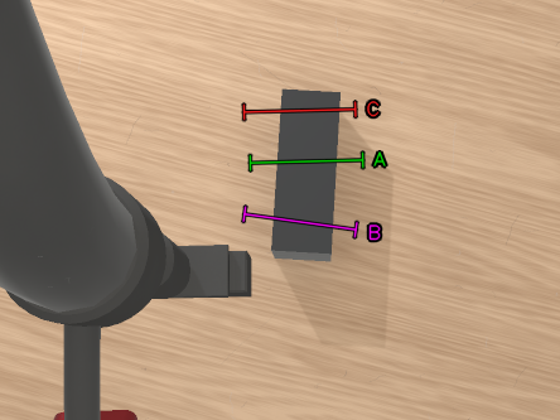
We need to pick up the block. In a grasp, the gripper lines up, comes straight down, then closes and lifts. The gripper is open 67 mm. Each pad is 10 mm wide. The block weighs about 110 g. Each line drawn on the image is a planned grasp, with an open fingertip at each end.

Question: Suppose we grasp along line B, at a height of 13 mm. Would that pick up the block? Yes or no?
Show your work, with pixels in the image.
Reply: Open fingertips: (244, 214) and (355, 229)
Way in: clear.
The fingers overlap it by 25 mm from their tips.
Width at the pads: 34 mm
Once gripped, the pads press on it head-on.
Weight: about 110 g
Center of mass: (306, 177), 26 mm horizontally from the middle of where it's gripped
The pads can hold that.
Answer: Yes
